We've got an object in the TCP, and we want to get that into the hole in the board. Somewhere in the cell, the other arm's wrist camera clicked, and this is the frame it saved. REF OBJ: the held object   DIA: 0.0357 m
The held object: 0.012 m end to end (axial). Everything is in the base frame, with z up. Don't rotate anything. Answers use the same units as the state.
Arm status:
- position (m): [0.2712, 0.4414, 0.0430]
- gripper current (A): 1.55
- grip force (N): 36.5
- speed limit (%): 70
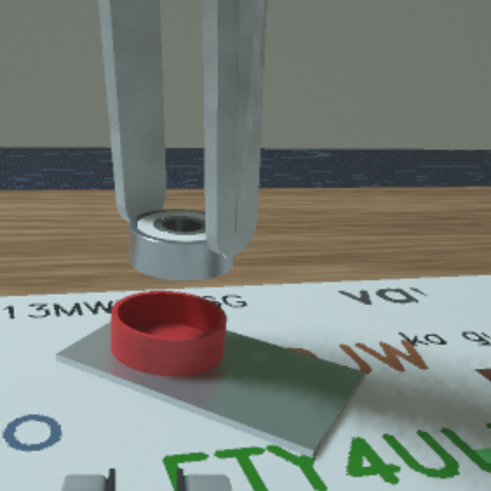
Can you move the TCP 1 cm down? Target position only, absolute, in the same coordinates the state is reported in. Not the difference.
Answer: [0.2712, 0.4414, 0.0330]
